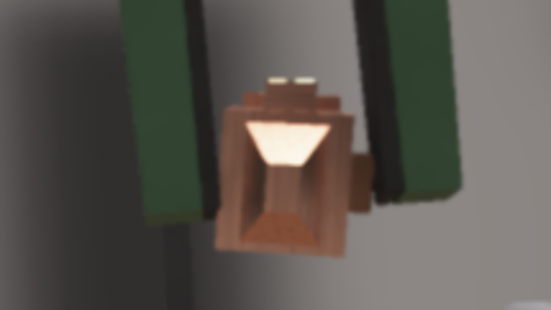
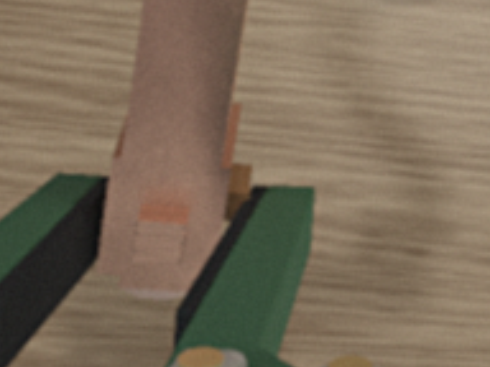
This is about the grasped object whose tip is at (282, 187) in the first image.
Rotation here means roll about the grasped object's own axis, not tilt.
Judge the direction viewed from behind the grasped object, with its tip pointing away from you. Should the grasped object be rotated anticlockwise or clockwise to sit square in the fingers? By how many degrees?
Clockwise, 8°
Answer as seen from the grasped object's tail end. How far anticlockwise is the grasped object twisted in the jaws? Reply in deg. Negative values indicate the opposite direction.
8
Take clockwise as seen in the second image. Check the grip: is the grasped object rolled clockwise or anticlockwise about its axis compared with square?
Anticlockwise
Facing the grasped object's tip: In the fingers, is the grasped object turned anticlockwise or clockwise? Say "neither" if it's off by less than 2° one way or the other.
Clockwise
